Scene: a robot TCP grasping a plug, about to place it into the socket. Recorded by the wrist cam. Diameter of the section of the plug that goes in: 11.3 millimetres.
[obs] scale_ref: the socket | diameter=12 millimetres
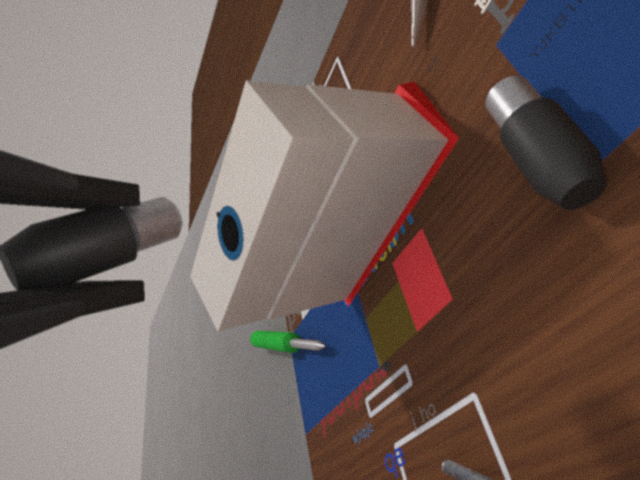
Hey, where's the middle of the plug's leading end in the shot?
(174, 216)
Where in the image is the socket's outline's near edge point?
(239, 232)
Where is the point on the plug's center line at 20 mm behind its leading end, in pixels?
(96, 240)
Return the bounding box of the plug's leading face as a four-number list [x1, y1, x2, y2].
[165, 201, 182, 230]
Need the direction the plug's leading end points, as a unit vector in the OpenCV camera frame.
[0.69, -0.33, 0.64]
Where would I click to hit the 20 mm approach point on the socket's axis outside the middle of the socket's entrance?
(167, 241)
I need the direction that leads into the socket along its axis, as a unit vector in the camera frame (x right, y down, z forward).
[0.79, -0.14, 0.60]
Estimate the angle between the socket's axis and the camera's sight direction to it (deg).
63
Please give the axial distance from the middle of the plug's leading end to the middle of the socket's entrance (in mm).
22
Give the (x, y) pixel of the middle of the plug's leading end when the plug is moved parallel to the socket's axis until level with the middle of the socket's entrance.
(249, 209)
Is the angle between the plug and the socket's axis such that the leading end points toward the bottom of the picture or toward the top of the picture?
Up
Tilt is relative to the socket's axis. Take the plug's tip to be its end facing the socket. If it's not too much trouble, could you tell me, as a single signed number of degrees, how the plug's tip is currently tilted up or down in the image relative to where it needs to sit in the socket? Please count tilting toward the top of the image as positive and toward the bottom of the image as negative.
+12°
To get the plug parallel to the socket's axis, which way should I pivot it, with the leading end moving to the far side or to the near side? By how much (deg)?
5° to the near side
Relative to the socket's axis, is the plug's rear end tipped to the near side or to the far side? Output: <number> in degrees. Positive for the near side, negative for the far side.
+5
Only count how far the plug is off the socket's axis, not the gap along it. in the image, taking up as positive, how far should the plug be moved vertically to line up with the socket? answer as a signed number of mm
-7 mm
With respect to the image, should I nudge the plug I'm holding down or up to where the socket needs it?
down
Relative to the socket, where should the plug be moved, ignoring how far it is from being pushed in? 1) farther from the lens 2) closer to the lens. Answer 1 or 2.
1
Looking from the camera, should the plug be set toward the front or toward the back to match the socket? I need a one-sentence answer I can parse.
It should be set toward the back.
